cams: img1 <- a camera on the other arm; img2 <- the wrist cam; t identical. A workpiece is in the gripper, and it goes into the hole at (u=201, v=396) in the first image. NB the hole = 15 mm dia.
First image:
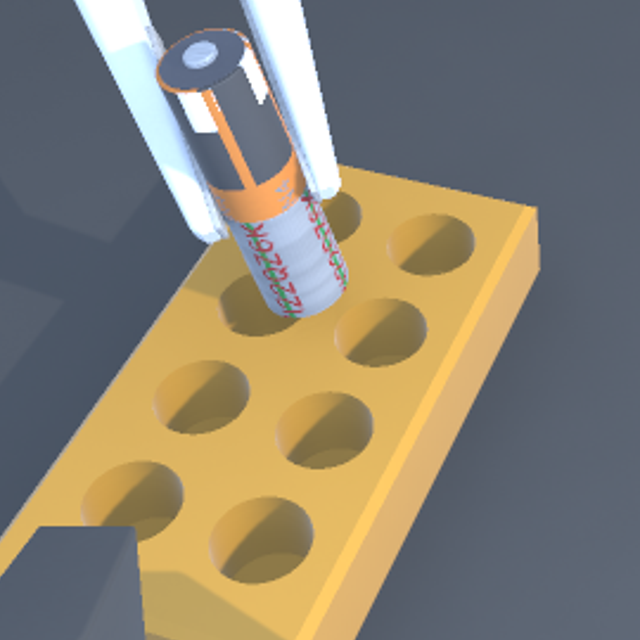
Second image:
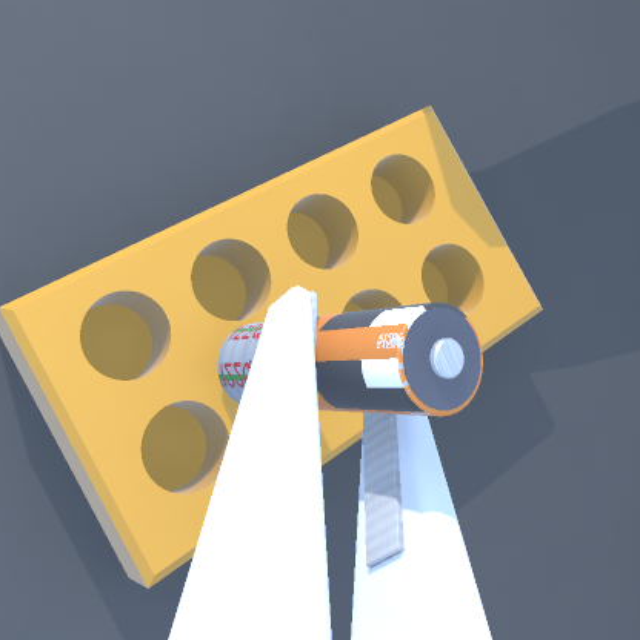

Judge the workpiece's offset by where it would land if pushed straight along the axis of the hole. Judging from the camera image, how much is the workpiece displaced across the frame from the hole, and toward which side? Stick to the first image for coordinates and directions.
19.9 mm toward the right
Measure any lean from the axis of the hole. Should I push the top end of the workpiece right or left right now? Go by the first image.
Right
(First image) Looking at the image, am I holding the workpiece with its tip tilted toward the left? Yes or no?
No
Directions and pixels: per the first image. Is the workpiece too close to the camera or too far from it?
Too far
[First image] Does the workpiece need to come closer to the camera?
Yes.
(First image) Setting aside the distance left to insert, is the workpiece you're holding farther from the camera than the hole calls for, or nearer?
Farther
